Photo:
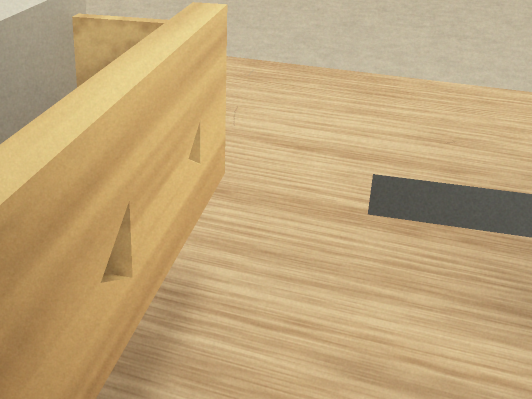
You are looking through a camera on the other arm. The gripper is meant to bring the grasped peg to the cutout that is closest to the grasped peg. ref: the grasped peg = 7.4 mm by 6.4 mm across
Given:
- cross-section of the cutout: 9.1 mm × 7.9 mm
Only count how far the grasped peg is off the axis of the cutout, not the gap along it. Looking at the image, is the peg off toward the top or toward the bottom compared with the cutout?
It's off toward the bottom of the image.
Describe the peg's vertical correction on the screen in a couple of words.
Move it up
